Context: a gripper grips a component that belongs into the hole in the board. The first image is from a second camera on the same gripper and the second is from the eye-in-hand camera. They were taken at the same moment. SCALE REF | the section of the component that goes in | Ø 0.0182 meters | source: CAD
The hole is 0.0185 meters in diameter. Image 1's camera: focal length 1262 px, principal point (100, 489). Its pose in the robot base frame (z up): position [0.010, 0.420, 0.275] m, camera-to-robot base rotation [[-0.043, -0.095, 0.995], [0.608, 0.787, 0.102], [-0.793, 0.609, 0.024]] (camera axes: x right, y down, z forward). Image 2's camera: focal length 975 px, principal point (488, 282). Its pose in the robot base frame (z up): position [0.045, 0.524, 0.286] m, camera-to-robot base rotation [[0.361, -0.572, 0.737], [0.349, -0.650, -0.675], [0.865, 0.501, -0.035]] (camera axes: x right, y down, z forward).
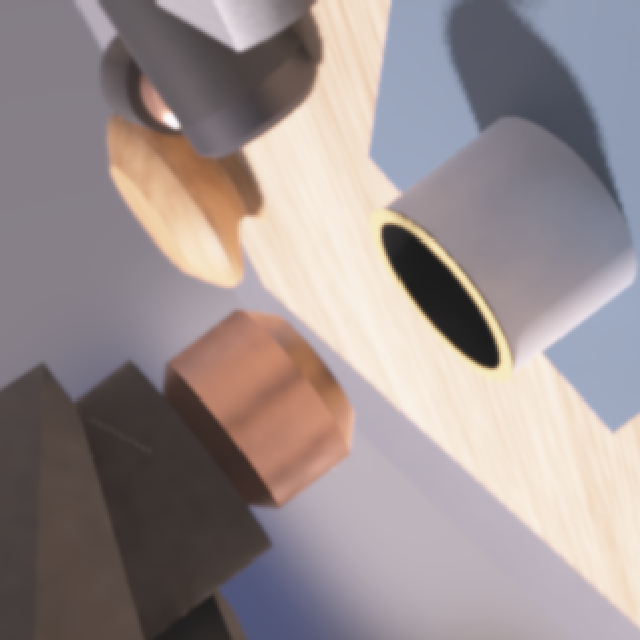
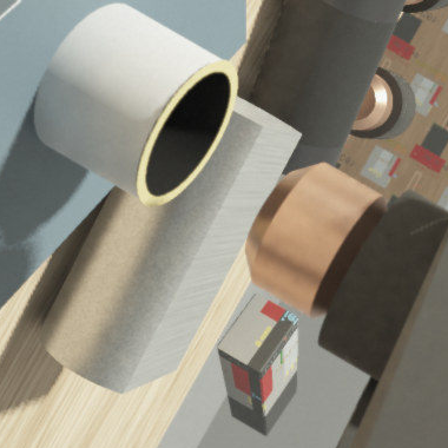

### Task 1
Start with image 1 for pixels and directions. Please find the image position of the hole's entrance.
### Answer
(439, 297)
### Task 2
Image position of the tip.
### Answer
(313, 366)
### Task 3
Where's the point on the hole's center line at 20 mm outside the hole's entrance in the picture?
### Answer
(280, 419)
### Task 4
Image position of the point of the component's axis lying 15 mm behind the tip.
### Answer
(191, 459)
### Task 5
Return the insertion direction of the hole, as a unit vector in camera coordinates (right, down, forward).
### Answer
[0.79, -0.61, -0.02]
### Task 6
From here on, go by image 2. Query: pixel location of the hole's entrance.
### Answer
(189, 134)
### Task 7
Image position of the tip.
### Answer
(273, 213)
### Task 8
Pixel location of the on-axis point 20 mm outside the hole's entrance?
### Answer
(322, 211)
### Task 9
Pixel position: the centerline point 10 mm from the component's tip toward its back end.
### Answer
(339, 252)
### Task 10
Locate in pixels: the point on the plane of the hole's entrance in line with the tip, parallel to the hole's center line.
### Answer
(176, 157)
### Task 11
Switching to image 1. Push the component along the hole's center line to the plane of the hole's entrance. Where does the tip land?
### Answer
(432, 275)
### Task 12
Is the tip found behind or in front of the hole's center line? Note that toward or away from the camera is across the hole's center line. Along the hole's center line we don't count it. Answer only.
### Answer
in front
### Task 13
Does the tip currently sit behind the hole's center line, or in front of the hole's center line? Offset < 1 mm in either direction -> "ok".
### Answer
in front
